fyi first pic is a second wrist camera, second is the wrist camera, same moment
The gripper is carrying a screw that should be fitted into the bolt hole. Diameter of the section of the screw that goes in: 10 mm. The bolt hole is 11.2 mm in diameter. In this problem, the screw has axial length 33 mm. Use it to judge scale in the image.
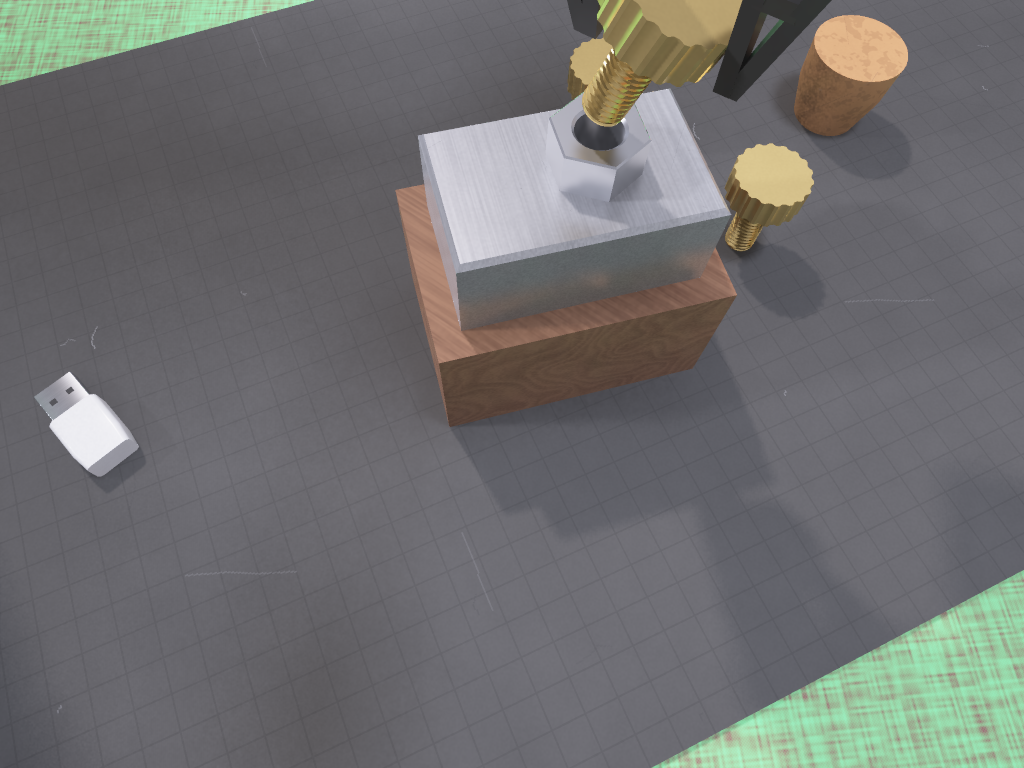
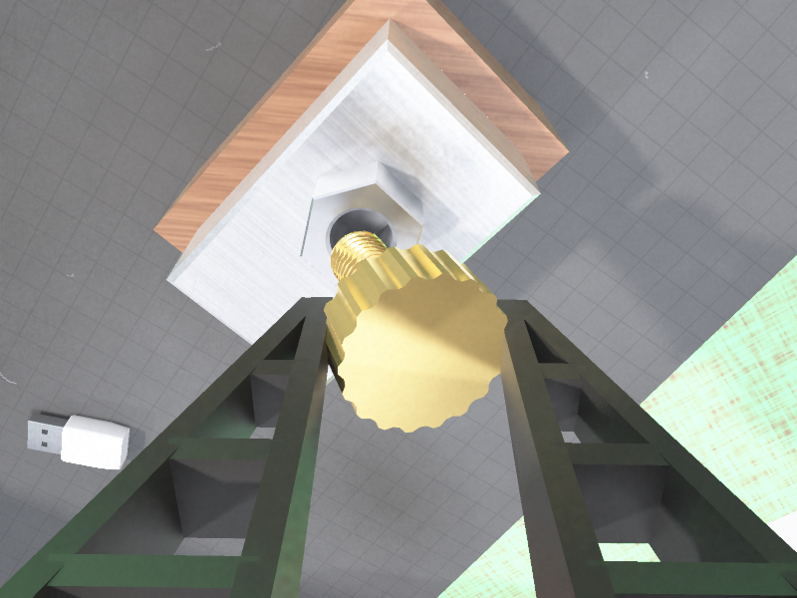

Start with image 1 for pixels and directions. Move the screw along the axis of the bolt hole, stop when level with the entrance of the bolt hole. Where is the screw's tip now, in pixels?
(598, 128)

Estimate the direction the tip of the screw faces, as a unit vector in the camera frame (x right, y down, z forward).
[-0.30, 0.24, 0.92]

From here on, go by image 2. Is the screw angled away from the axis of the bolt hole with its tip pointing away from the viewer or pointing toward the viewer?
Away

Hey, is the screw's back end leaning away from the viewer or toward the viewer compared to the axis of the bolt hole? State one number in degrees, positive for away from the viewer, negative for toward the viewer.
-3.1

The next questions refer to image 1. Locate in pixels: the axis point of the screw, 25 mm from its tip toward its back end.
(662, 21)

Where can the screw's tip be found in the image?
(602, 106)

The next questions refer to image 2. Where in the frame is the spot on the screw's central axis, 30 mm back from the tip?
(418, 344)

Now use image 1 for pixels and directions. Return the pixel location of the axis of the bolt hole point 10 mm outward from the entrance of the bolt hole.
(606, 91)

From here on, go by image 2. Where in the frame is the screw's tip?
(357, 257)

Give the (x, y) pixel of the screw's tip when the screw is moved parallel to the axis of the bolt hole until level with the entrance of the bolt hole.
(359, 242)

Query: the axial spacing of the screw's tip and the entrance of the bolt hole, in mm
6.1 mm

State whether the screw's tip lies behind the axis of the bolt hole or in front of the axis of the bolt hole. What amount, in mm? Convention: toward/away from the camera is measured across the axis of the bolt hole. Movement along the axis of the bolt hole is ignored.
Behind, 0.3 mm

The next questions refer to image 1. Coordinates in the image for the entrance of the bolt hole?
(600, 128)

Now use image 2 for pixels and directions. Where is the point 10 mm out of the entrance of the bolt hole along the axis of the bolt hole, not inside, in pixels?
(358, 265)

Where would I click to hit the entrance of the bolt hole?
(361, 241)

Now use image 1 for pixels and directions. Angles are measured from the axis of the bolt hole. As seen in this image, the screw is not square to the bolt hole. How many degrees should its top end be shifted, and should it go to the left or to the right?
17.8 degrees, to the left

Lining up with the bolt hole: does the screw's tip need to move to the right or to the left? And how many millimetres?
Right, 0.3 mm

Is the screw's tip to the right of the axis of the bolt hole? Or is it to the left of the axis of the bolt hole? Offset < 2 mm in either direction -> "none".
none
